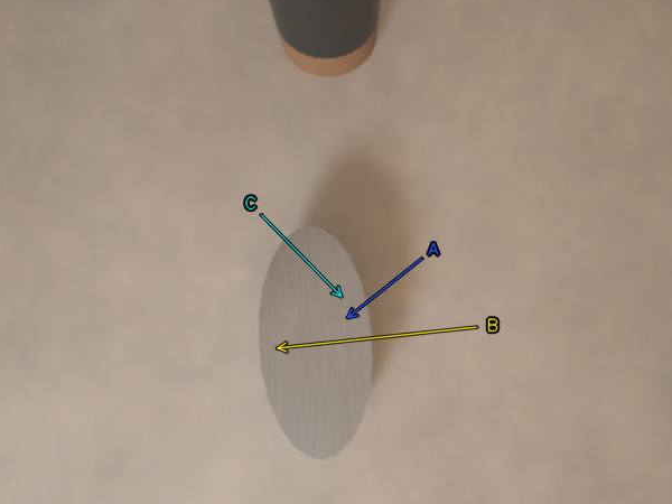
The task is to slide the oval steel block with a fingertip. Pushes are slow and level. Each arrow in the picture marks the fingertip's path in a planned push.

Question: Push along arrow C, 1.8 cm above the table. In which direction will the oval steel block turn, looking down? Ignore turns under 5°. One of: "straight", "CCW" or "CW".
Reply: CW
